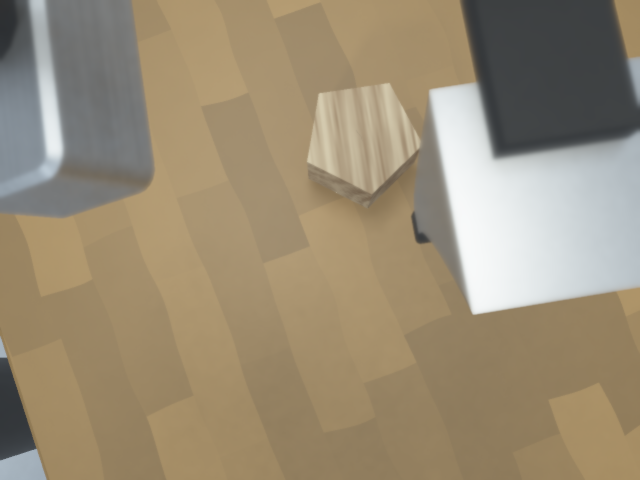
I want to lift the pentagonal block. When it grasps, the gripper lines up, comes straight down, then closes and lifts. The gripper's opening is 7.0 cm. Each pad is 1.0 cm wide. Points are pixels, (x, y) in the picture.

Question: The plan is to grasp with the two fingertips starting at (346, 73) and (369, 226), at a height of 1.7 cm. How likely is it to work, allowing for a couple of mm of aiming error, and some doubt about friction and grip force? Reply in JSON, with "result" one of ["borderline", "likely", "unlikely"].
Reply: {"result": "likely"}
